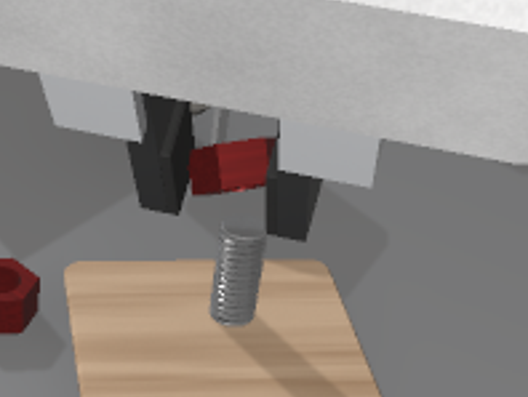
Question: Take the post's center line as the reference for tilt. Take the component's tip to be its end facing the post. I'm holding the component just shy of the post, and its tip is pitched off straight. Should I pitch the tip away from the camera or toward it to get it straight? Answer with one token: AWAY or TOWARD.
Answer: AWAY

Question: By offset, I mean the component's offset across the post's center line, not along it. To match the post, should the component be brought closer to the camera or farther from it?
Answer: Farther

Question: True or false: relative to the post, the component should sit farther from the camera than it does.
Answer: True

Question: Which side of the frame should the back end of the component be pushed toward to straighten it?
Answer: Right

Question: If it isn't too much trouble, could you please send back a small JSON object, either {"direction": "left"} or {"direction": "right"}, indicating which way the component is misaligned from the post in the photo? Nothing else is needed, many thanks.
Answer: {"direction": "left"}
